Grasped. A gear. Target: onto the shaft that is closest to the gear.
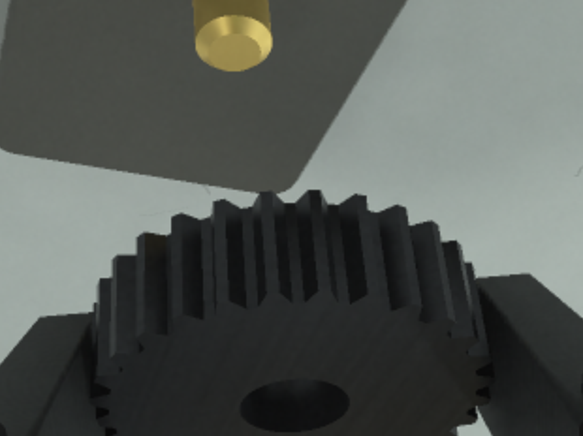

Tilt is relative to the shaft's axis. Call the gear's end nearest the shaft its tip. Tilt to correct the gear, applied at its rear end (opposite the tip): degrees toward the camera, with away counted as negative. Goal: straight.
-4°
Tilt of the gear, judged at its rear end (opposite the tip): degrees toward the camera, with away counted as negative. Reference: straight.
4°
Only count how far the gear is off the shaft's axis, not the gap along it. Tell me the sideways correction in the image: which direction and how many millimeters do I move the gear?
Left, 4.9 mm
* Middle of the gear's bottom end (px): (287, 314)
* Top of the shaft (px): (234, 53)
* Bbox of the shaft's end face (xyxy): [207, 33, 260, 71]
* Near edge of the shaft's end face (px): (232, 33)
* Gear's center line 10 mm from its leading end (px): (292, 373)
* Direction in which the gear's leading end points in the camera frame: [-0.08, -0.86, 0.51]
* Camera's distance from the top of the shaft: 18.4 cm
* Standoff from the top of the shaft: 50.7 mm
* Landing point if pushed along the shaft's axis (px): (263, 50)
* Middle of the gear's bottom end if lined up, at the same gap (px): (253, 317)
